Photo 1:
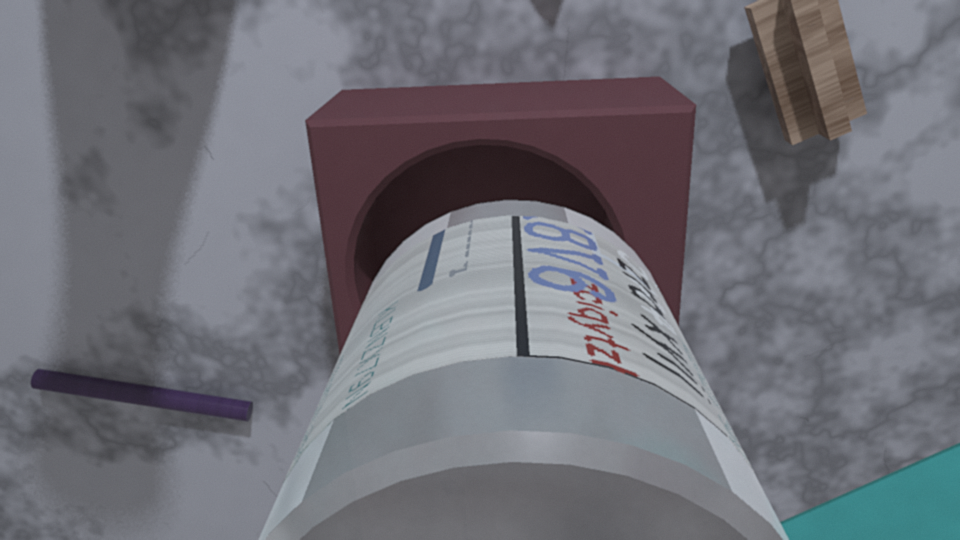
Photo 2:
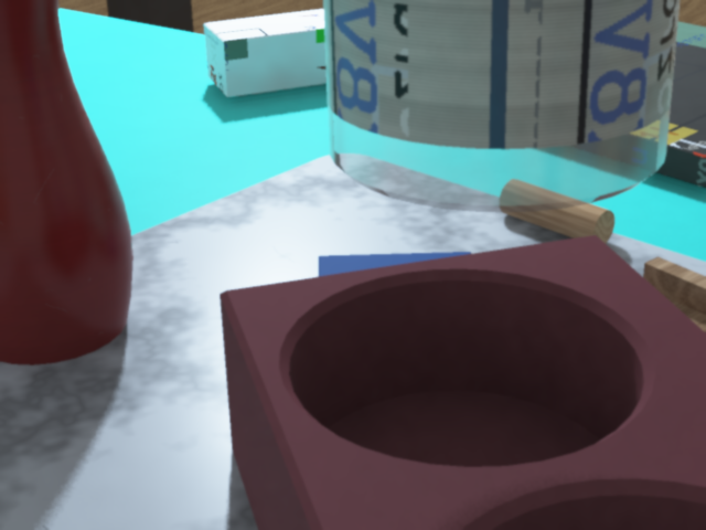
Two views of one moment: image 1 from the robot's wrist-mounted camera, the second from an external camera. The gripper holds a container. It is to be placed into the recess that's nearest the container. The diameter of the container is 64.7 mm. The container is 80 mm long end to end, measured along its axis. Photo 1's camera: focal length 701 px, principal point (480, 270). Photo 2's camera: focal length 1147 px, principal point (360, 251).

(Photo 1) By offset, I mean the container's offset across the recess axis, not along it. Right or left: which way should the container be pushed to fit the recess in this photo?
It should be pushed to the left.

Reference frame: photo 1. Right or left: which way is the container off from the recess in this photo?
It's off to the right.

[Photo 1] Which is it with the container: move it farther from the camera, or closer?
Move it farther from the camera, 4 mm.

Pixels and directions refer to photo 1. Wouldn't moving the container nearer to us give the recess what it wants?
No

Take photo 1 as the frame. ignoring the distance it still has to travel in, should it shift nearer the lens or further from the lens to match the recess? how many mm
further from the lens, 4 mm

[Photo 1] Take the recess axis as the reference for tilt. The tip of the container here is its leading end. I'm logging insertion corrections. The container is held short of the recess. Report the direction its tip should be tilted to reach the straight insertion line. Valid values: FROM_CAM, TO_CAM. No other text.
TO_CAM

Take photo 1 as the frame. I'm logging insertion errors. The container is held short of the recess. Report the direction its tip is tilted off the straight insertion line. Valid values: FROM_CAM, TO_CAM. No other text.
FROM_CAM

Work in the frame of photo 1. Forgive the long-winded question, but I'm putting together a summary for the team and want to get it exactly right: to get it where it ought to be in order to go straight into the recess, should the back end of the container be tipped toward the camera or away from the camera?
Away
